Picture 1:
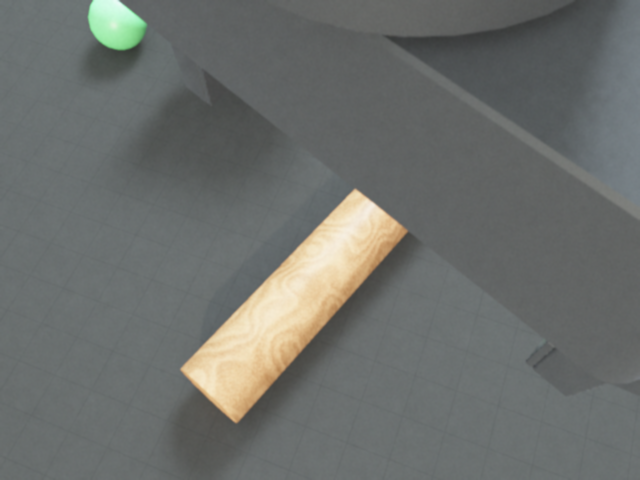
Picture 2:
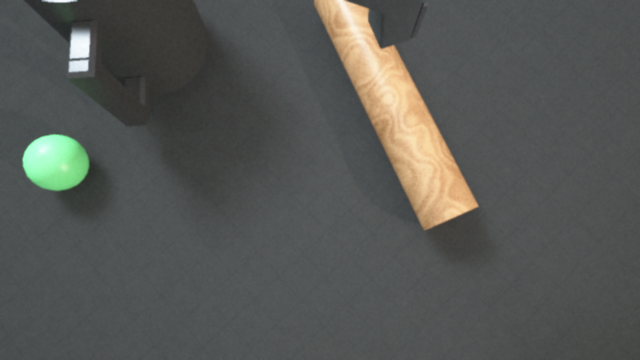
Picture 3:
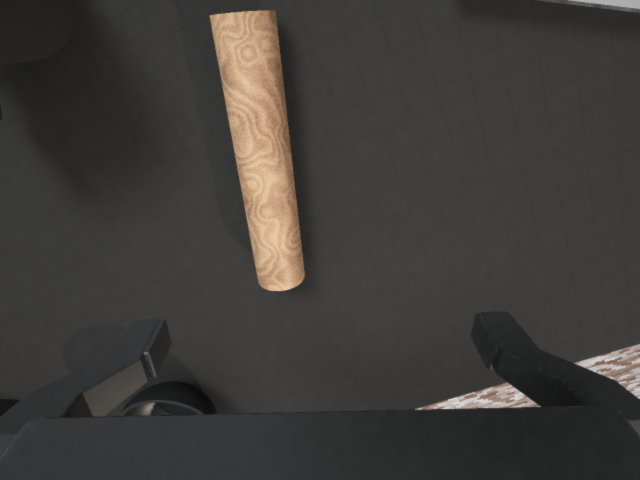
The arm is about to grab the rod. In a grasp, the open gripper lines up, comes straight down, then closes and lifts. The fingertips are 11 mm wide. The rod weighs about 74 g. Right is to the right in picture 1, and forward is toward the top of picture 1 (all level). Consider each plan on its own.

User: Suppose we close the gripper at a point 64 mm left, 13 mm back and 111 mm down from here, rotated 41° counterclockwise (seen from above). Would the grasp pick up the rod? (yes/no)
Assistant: no

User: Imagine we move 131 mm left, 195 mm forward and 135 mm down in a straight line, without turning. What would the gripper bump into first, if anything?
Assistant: The mug

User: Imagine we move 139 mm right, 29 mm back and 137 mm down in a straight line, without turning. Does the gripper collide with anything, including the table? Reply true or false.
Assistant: true

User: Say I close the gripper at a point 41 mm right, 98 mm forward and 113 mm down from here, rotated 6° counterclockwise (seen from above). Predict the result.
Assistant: It's held firmly, and lifts cleanly.

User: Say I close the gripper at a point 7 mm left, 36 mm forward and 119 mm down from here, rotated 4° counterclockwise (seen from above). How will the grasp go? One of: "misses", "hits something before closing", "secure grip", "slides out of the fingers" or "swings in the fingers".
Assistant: secure grip

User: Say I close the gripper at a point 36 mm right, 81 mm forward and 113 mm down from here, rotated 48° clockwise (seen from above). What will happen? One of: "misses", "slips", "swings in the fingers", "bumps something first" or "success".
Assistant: slips

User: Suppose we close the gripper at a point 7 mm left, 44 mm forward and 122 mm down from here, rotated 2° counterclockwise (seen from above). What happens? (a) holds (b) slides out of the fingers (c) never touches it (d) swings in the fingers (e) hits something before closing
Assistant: a

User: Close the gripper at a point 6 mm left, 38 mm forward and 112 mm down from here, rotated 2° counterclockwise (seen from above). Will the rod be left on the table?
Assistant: No.

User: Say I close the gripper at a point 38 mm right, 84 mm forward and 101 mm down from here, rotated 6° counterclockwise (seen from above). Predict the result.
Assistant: It slips out as the fingers close.

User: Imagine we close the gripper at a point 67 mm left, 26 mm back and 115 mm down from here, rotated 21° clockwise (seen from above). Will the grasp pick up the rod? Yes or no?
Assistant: No

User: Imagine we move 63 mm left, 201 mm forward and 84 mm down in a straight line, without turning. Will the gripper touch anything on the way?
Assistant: Yes

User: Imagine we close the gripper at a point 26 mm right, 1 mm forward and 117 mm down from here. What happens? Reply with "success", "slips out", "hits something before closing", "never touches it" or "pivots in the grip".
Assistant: hits something before closing

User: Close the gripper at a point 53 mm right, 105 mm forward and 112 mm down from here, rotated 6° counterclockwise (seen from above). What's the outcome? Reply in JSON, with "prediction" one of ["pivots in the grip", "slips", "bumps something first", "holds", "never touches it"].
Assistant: {"prediction": "never touches it"}

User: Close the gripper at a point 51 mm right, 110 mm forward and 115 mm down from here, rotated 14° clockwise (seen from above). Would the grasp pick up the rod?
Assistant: No
